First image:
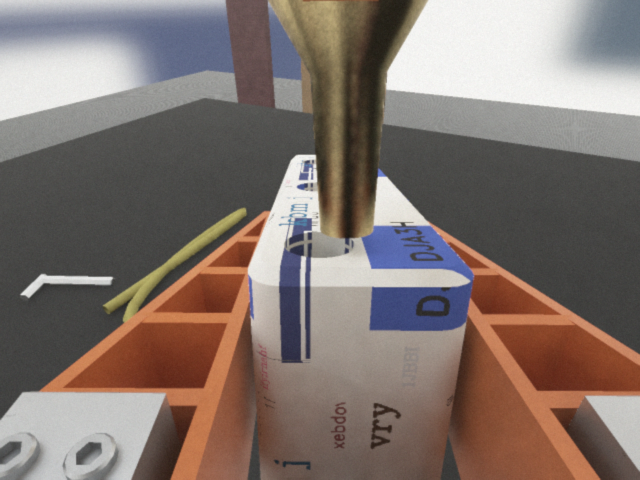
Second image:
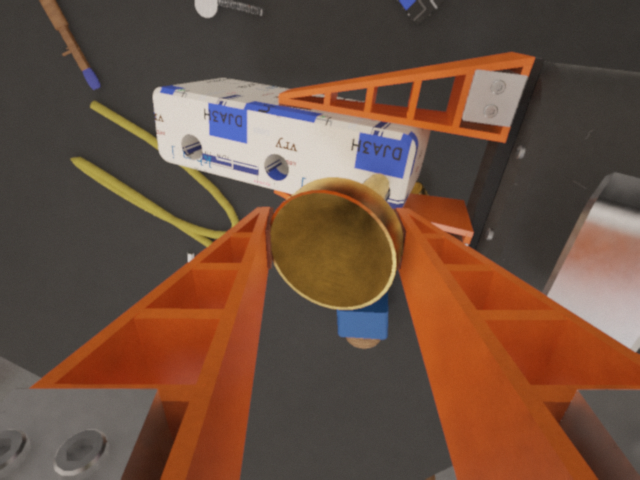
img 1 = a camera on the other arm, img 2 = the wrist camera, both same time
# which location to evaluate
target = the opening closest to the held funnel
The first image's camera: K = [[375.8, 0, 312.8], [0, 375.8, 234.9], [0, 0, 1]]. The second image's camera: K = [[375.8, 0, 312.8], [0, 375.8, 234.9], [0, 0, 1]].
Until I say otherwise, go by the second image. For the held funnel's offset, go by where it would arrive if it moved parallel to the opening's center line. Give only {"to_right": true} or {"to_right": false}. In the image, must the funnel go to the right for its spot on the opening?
{"to_right": false}
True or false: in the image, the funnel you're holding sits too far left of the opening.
False
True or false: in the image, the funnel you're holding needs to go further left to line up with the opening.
True
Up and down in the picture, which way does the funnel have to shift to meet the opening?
Down
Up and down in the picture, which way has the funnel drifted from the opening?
Up
